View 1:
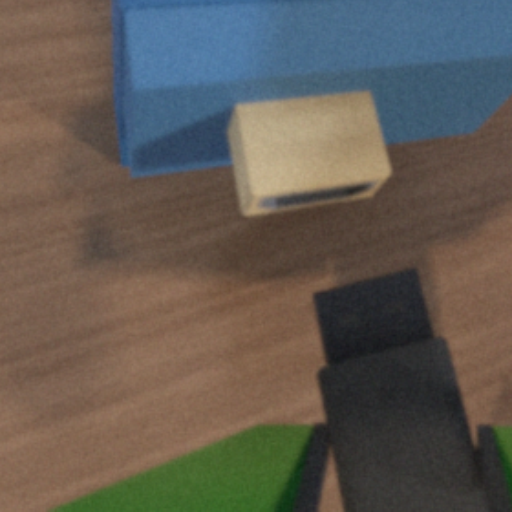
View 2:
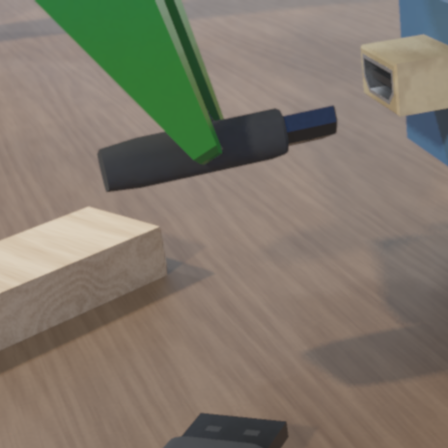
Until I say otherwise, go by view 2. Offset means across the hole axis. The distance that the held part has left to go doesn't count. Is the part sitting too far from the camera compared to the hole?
No
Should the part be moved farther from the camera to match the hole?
Yes
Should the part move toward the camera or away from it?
away
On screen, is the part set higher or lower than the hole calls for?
lower
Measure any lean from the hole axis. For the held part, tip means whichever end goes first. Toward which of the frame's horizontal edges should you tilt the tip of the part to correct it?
Toward the bottom edge
